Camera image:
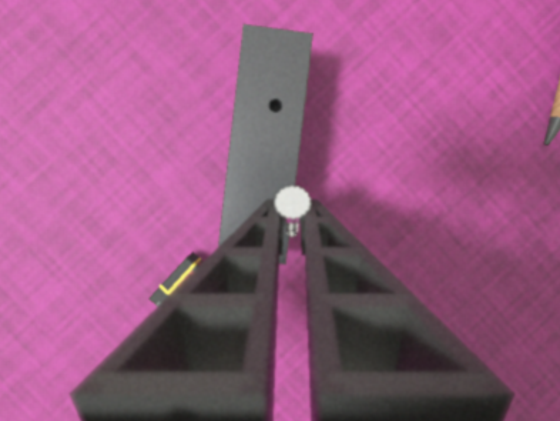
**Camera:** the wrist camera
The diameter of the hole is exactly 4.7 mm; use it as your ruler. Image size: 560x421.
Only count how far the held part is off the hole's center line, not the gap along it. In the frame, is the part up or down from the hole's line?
It's down from the line in the frame.
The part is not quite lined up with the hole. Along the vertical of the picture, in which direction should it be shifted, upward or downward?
Upward
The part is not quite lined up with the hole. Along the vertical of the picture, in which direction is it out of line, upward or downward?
Downward
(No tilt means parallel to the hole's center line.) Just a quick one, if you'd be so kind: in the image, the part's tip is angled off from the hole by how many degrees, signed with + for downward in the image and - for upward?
+29°
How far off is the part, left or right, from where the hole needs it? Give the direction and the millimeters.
5.5 mm right
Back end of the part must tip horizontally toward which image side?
Right
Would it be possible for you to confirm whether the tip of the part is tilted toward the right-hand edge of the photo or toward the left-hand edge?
It is tilted toward the right-hand edge.
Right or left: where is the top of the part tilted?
left
